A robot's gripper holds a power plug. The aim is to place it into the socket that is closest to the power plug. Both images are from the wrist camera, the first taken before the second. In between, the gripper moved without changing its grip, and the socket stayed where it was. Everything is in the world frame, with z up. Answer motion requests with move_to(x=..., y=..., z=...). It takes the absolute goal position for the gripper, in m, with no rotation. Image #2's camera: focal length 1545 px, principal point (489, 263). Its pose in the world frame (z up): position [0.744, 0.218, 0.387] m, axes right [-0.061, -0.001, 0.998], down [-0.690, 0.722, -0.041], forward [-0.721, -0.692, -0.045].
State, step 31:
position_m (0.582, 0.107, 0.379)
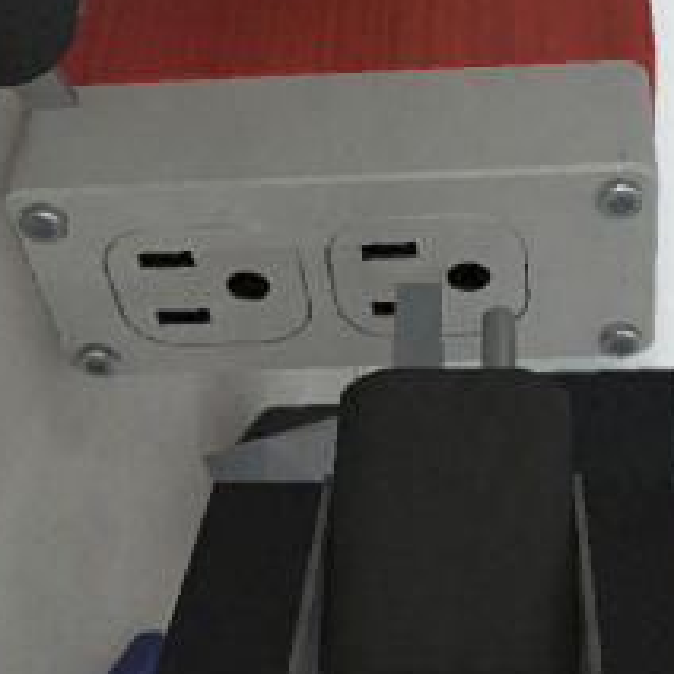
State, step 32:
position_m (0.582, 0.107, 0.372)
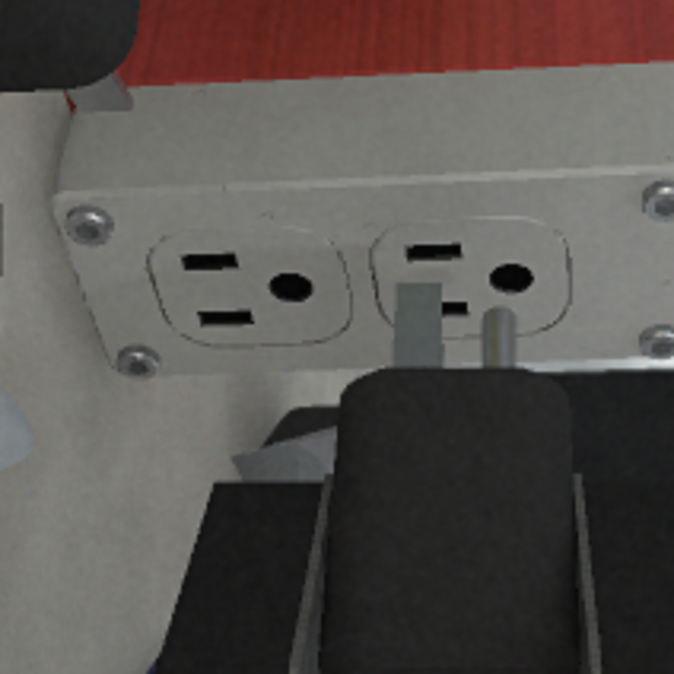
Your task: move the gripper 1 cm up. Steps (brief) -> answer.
Now at (0.582, 0.107, 0.372)
Move by (0.000, 0.000, 0.010)
x: 0.582 + 0.000 = 0.582
y: 0.107 + 0.000 = 0.107
z: 0.372 + 0.010 = 0.382
=> move_to(x=0.582, y=0.107, z=0.382)
